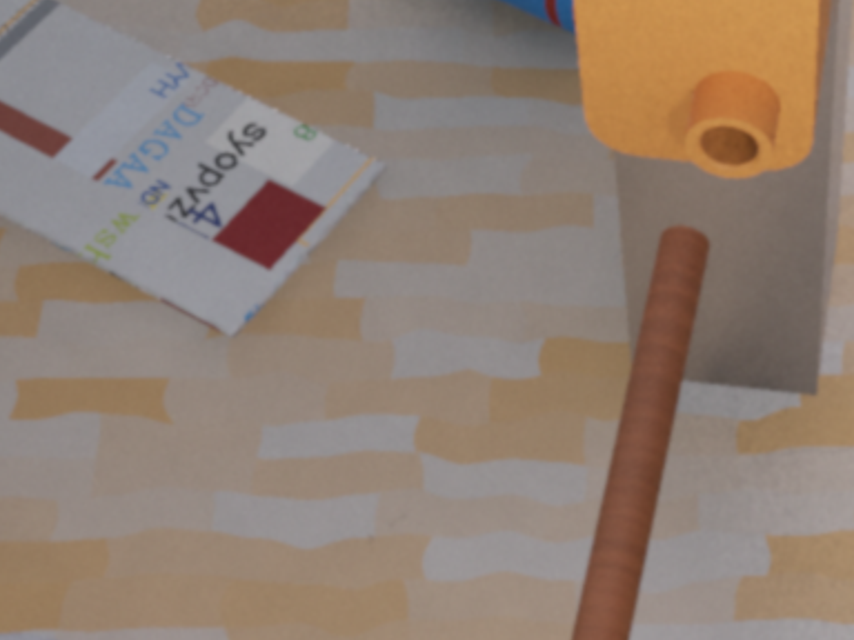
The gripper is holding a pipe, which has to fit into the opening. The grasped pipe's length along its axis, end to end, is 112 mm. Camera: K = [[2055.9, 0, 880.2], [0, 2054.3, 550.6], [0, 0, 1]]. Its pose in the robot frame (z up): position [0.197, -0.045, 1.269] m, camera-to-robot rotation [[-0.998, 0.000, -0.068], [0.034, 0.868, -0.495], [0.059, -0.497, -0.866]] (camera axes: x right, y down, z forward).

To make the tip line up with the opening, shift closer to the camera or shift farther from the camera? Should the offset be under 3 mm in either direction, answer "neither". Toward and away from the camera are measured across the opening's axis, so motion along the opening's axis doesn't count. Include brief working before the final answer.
Tip at (685, 242), opening at (728, 148)
Gap along the axis ≈ 21.6 mm
Pushed straight in, it lands at (703, 136)
Its miss has a component of 7.7 px closer to the camera
Scale that way ≈ 4.11 px/mm
Offset = 7.7 / 4.11 = 1.9 mm
=> neither
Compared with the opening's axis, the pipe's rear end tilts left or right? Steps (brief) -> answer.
Tip at (685, 242)
50 mm back along its center line: (626, 516)
If it were straight, that would be at (636, 517)
The difference has a component of 9.9 px left
At about 7.07 px/mm, that's 9.9 / 7.07 = 1.4 mm
Its rear end leans asin(1.4 / 50) = 2° that way, so its tip points right
=> left
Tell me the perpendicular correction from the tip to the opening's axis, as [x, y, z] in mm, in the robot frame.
[-4.0, 0.5, -2.4]
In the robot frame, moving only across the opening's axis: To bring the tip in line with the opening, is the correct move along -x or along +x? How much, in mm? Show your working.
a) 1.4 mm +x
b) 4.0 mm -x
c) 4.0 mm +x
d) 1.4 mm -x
Move right ≈ 4.3 mm, along [-0.98, 0.12, -0.12]
Move farther from the camera ≈ 1.9 mm, along [0.12, -0.02, -0.99]
x: 4.3 × -0.98 + 1.9 × 0.12 = -4.0 mm
=> b
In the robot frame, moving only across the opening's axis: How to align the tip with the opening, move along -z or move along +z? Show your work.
Move right ≈ 4.3 mm, along [-0.98, 0.12, -0.12]
Move farther from the camera ≈ 1.9 mm, along [0.12, -0.02, -0.99]
z: 4.3 × -0.12 + 1.9 × -0.99 = -2.4 mm
=> -z
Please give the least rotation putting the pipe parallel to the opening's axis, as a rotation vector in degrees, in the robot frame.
[0, 0, 2]
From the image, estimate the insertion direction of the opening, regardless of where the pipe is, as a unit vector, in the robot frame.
[-0.13, -0.99, 0.00]
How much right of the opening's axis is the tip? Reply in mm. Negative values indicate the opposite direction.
-4.3
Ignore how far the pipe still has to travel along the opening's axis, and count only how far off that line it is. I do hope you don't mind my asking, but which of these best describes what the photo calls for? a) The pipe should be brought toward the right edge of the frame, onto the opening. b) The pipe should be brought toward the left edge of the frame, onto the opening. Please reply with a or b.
a
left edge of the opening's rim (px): (699, 143)
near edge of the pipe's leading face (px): (687, 226)
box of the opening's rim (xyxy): [699, 128, 757, 168]
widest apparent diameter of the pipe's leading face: 51 px
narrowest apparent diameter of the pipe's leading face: 31 px
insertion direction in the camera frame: [0.09, -0.86, 0.50]
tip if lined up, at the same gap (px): (711, 254)
